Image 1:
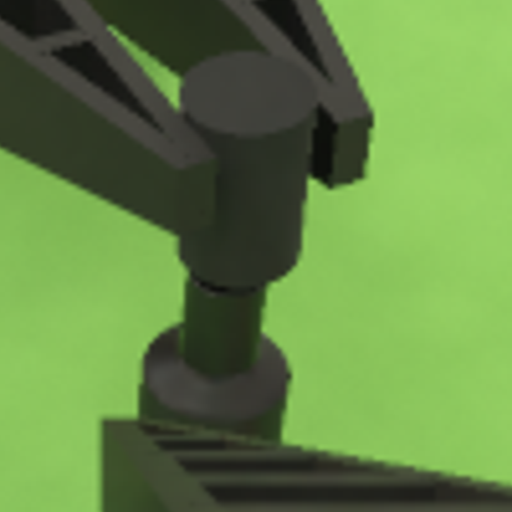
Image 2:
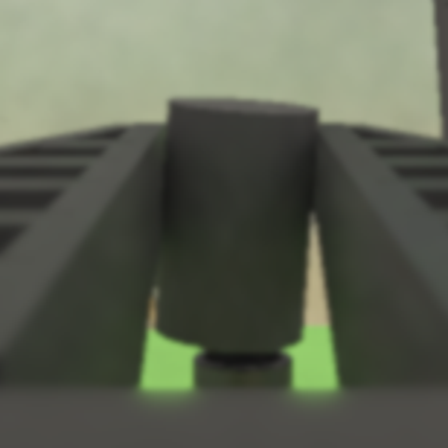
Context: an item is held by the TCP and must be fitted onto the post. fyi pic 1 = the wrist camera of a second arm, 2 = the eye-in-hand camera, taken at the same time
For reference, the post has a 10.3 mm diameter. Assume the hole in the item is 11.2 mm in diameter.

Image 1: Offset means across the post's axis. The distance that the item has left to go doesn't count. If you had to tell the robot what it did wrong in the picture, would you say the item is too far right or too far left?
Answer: I'd say it's too far right.
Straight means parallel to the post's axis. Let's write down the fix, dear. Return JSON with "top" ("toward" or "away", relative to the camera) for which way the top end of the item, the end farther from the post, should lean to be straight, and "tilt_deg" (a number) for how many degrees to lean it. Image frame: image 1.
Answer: {"top": "away", "tilt_deg": 3}
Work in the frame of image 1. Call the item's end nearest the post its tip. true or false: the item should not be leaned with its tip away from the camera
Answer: true
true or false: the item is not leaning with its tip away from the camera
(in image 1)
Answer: false
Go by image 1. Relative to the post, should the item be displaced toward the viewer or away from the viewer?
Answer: Toward the viewer
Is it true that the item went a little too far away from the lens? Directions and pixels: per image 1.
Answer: Yes
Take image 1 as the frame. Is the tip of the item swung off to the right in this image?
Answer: Yes.
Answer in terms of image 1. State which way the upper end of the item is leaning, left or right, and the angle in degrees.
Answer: Left, 3 degrees
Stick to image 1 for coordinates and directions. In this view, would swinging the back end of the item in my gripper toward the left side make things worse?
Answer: Yes
